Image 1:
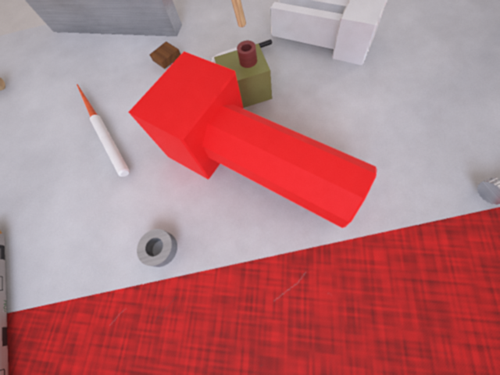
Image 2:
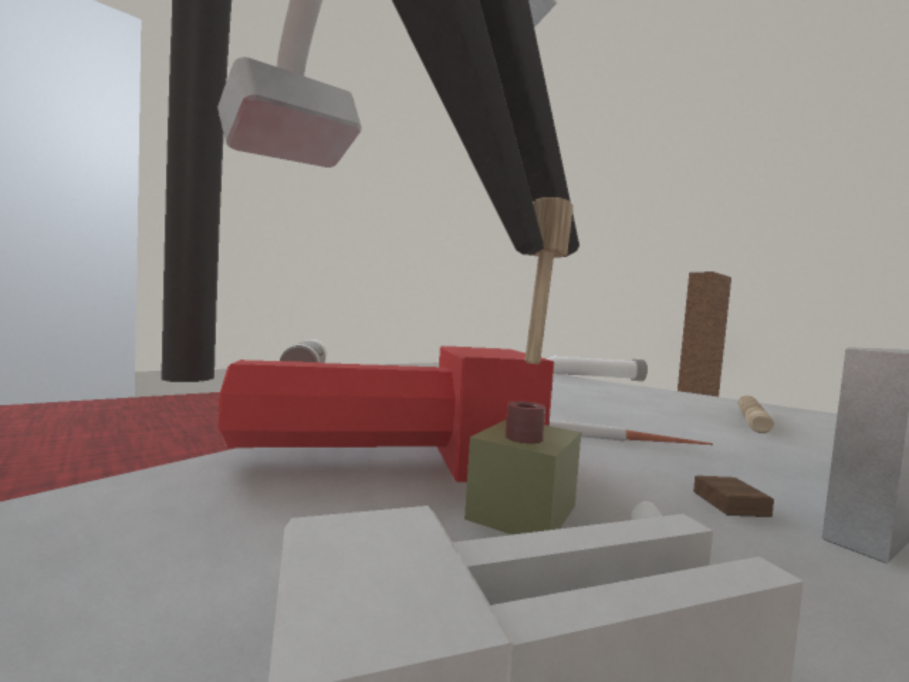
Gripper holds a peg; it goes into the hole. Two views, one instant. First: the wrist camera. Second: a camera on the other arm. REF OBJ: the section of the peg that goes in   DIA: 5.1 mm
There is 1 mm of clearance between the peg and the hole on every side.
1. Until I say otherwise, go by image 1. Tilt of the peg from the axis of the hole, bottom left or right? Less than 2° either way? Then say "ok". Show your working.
Bottom at (242, 25)
10 mm back along its center line: (238, 8)
If it were straight, that would be at (239, 8)
The difference has a component of 1.7 px left
At about 1.76 px/mm, that's 1.7 / 1.76 = 1.0 mm
Its top leans asin(1.0 / 10) = 6° that way, so its bottom points right
=> Right
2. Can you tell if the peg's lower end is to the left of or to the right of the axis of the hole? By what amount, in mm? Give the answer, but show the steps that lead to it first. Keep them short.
Bottom at (242, 25), hole at (246, 47)
Gap along the axis ≈ 14.1 mm
Pushed straight in, it lands at (245, 46)
Its miss has a component of 0.3 px left
Scale that way ≈ 1.52 px/mm
Offset = 0.3 / 1.52 = 0.2 mm
=> Left, 0.2 mm
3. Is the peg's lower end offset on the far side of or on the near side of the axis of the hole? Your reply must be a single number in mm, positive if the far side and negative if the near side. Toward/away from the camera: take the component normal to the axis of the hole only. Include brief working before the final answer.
Image 1: bottom at (242, 25), hole at (246, 47)
Image 2: bottom at (532, 363), hole at (526, 405)
Let g be the gap along the axis, d the offset away from image 1's camera, and s the offset to the right in image 1
s ≈ -0.2 mm
In image 1 it looks 11.7 mm out along the axis: 0.79 g + 0.61 d = 11.7
In image 2 it looks 0.8 mm across the axis (right is positive): 0.88 d - 0.47 s = 0.8
Solving: g = 14.2 mm, d = 0.8 mm
=> 0.8
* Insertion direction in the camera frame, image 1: [0.11, 0.39, 0.92]
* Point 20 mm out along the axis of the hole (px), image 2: (531, 345)
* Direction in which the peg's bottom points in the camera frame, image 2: [-0.13, 0.99, -0.01]
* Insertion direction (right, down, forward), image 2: [-0.07, 1.00, 0.06]
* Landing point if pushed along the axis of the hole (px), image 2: (528, 405)
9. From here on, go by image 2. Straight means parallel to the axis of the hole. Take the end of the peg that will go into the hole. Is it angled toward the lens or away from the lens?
Toward the lens
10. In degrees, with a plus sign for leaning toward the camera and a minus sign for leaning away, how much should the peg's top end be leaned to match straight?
+5°
